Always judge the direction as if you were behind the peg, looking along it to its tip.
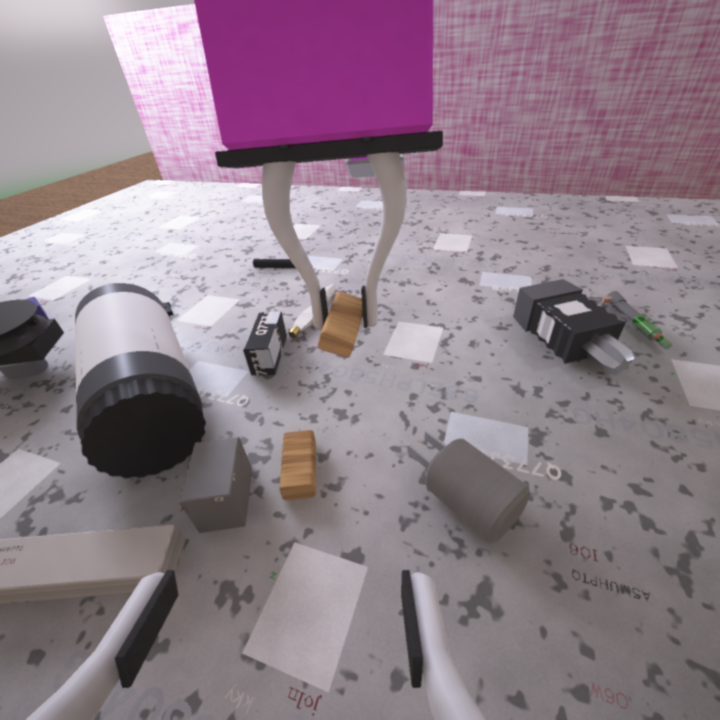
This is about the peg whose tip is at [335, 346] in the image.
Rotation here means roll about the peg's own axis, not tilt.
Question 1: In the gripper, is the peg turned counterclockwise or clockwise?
Counterclockwise
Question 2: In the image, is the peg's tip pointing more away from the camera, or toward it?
Toward
